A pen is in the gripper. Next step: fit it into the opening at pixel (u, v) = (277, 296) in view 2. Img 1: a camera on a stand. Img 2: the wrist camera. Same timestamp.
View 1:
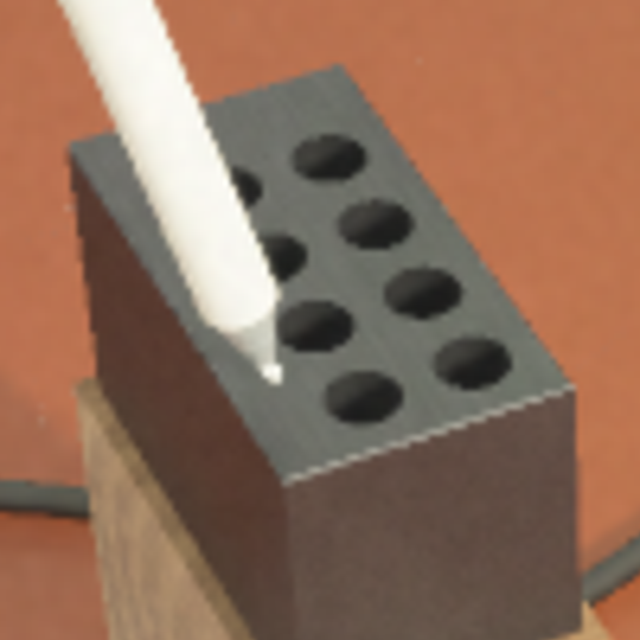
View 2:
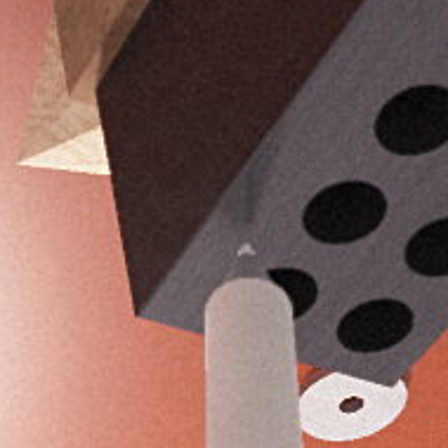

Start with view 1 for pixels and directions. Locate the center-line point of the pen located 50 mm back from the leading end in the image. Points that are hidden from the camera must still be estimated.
(154, 110)

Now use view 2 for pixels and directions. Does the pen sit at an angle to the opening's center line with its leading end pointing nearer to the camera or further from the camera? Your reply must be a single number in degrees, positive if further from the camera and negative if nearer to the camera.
13

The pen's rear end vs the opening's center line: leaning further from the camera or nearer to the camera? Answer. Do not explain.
nearer

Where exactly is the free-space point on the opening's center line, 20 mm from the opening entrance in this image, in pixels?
(305, 406)

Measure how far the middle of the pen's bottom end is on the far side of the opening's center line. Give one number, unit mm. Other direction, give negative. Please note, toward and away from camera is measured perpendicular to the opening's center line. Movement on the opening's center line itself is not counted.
-12.5

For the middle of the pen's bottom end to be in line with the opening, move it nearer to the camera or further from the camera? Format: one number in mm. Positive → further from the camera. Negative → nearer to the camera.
12.5

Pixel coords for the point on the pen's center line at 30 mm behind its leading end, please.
(252, 388)

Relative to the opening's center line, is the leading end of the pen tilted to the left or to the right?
right

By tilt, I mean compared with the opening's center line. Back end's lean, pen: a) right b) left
b

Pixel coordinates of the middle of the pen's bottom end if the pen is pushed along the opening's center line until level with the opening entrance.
(244, 239)

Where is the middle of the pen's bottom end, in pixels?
(245, 247)

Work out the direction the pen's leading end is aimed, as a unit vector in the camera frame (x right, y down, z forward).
[-0.02, -0.65, 0.76]

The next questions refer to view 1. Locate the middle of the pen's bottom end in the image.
(273, 379)

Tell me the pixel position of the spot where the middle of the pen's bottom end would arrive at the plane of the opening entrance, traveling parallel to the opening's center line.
(274, 386)

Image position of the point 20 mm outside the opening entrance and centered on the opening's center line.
(354, 290)

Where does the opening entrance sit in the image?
(362, 398)

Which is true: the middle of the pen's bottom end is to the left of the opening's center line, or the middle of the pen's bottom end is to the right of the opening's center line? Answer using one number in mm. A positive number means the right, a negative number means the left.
-12.2

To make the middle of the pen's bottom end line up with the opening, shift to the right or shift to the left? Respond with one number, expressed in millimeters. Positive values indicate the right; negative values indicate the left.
12.2
